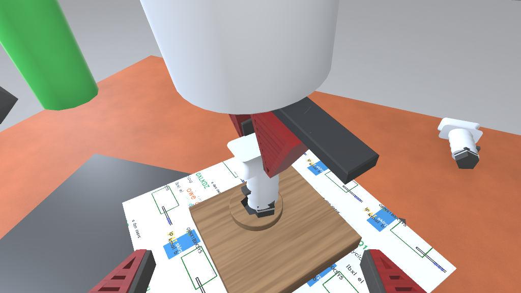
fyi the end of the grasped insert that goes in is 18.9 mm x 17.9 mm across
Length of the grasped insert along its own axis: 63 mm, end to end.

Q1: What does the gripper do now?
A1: Move the grasped insert 5.2 mm left and 4.8 mm farther from the camera. Then slide it straight in.
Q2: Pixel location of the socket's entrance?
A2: [256, 202]
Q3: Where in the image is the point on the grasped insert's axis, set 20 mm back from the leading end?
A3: [263, 189]
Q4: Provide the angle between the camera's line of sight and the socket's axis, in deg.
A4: 37
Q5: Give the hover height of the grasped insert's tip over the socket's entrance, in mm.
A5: 0.2
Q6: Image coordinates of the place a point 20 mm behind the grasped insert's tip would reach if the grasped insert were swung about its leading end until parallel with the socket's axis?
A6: [263, 189]
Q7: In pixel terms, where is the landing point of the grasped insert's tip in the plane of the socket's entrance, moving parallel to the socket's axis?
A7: [263, 207]
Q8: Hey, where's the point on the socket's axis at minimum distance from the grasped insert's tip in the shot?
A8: [256, 202]
